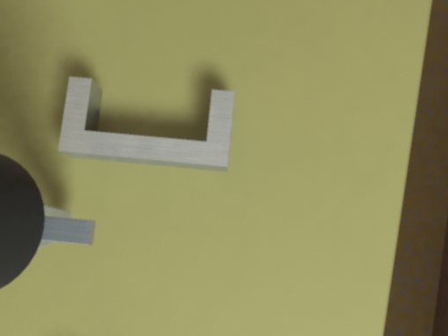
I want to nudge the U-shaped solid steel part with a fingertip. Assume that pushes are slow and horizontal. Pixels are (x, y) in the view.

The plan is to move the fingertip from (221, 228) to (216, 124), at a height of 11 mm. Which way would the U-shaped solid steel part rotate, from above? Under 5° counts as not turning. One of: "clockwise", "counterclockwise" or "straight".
counterclockwise

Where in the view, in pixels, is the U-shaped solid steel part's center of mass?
(149, 136)

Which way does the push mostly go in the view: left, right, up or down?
up
